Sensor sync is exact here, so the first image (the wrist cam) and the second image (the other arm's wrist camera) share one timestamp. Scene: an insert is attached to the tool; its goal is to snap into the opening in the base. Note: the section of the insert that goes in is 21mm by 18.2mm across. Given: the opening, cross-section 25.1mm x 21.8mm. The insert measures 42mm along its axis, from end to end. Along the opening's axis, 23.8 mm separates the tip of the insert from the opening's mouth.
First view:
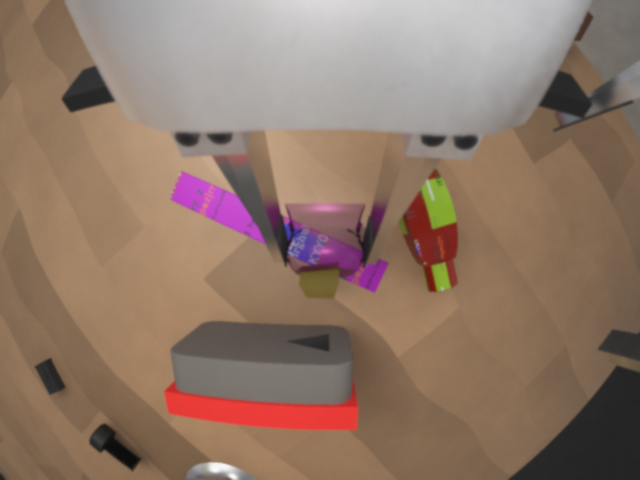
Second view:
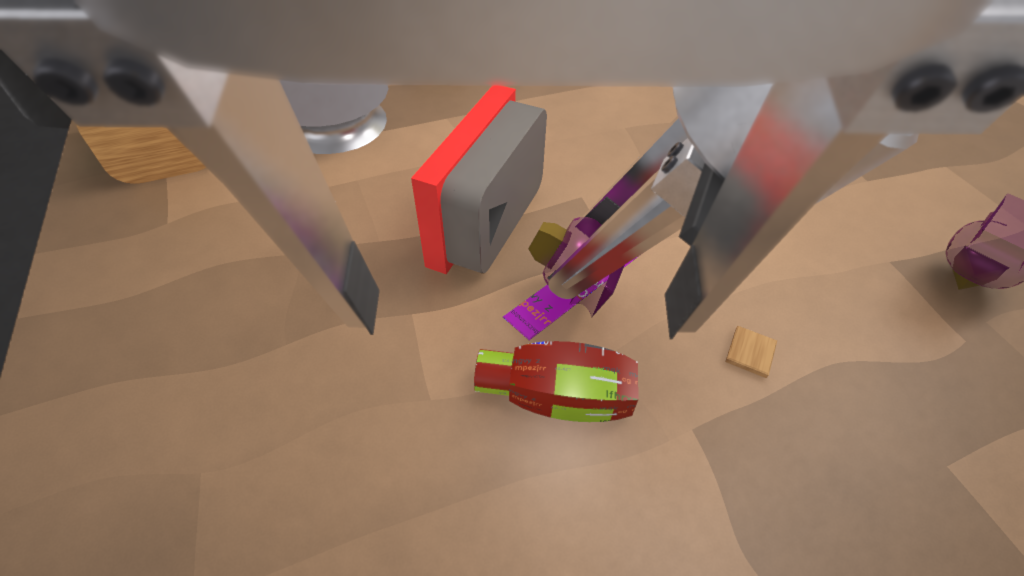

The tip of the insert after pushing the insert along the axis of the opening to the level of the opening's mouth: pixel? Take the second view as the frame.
(491, 219)
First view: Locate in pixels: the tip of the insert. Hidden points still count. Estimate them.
(325, 297)
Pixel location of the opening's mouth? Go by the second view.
(495, 219)
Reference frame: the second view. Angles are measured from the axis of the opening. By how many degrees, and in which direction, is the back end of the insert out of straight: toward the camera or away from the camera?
14°, away from the camera
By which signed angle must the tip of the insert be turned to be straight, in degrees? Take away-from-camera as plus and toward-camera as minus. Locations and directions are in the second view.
+14°
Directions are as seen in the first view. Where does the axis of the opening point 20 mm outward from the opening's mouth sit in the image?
(314, 303)
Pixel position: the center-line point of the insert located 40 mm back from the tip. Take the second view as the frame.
(609, 275)
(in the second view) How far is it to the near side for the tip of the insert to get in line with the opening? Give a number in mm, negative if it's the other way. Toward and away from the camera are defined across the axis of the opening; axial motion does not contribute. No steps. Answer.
-6.5
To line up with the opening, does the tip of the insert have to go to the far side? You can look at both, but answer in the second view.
yes
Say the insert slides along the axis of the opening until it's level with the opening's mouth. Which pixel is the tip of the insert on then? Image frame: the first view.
(324, 345)
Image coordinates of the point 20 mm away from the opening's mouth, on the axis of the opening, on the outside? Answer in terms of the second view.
(532, 231)
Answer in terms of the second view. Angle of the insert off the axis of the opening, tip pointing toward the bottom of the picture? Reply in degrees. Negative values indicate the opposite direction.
-13
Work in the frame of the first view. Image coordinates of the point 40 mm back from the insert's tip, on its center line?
(325, 216)
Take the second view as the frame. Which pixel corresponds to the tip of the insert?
(536, 233)
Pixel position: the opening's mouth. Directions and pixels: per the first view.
(314, 341)
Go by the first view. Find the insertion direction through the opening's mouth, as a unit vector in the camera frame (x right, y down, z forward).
[-0.01, 1.00, 0.04]
